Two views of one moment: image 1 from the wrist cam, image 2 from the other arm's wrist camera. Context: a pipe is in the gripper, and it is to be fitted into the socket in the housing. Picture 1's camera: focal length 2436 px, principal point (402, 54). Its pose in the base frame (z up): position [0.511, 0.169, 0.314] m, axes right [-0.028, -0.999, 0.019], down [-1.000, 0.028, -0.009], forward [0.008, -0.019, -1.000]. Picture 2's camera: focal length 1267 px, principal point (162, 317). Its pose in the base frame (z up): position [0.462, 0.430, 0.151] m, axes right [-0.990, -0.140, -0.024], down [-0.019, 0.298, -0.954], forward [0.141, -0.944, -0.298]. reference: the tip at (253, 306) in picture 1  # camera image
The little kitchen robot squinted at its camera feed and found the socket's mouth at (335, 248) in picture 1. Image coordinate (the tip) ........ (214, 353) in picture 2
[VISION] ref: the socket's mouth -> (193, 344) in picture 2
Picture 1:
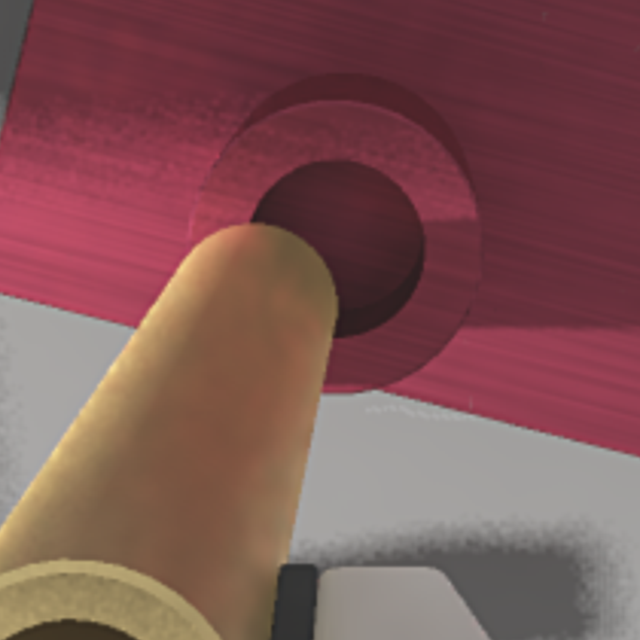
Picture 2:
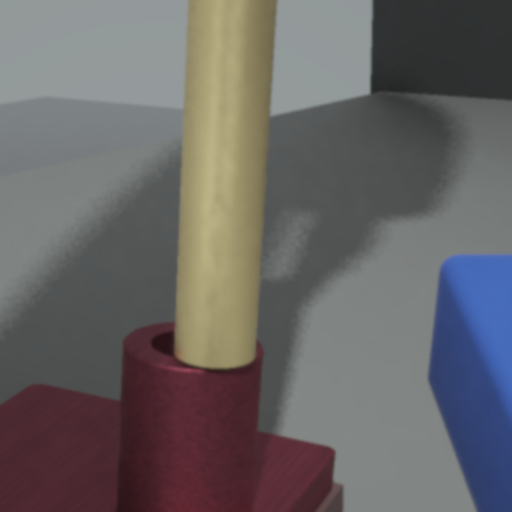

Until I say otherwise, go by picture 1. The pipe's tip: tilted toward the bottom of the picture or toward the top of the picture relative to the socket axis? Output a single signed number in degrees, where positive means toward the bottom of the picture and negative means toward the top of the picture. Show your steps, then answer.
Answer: Tip at (253, 306)
50 mm back along its center line: (213, 402)
If it were straight, that would be at (216, 408)
The difference has a component of 6.1 px toward the top of the picture
At about 12.1 px/mm, that's 6.1 / 12.1 = 0.5 mm
Its back end leans asin(0.5 / 50) = 1° that way, so its tip points toward the bottom of the picture
Final answer: +1

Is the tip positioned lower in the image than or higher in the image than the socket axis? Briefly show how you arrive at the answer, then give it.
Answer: Tip at (253, 306), socket at (335, 248)
Gap along the axis ≈ 1.5 mm
Pushed straight in, it lands at (254, 304)
Its miss has a component of 55.2 px toward the bottom of the picture
Scale that way ≈ 9.66 px/mm
Offset = 55.2 / 9.66 = 5.7 mm
Final answer: lower
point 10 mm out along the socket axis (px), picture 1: (332, 263)
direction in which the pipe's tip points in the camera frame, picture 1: [0.01, -0.05, 1.00]
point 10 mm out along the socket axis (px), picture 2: (195, 300)
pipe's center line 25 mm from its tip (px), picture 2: (220, 238)
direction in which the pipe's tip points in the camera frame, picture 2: [-0.03, 0.94, 0.33]
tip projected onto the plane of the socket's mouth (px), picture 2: (214, 360)
